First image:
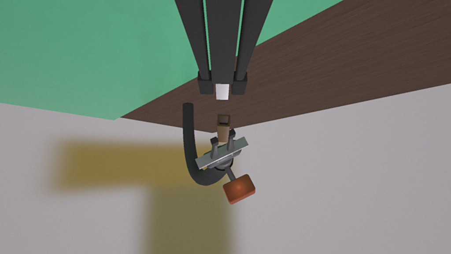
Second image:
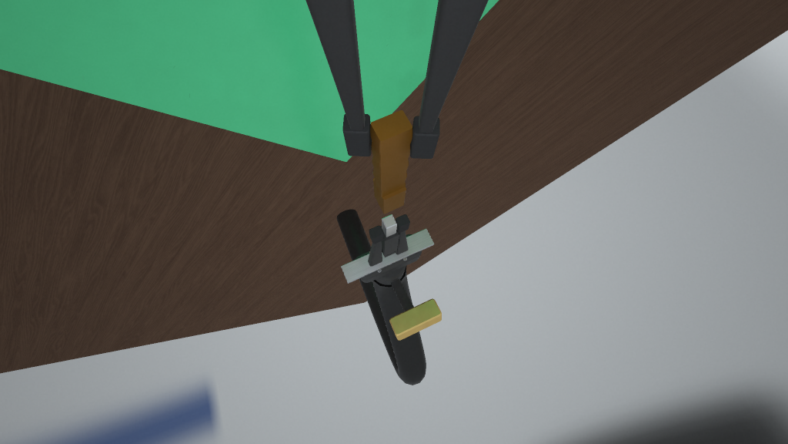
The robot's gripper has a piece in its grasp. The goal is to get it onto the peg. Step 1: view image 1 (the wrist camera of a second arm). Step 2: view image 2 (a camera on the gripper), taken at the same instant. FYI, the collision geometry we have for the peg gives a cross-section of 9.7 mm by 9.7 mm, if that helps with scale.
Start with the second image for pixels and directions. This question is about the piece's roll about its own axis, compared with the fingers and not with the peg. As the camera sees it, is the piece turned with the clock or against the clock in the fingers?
against
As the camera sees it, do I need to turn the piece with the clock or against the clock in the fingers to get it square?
with
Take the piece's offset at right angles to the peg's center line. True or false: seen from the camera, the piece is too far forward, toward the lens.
True
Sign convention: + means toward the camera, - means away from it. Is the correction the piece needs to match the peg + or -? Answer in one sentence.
The correction is -.
